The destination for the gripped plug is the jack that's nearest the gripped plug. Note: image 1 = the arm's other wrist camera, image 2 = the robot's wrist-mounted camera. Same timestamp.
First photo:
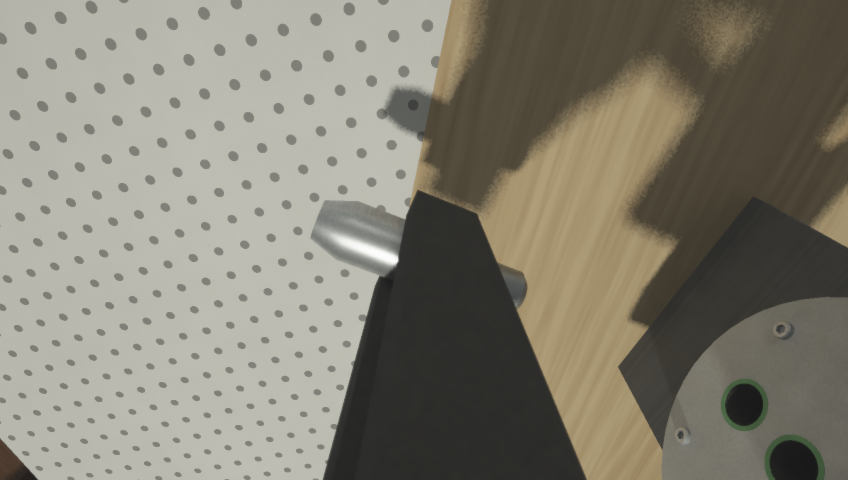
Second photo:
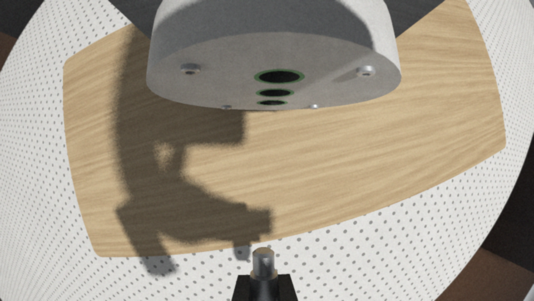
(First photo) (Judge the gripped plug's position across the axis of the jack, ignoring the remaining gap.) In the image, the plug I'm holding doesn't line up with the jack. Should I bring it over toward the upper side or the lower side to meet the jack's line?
lower

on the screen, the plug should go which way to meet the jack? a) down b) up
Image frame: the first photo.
a
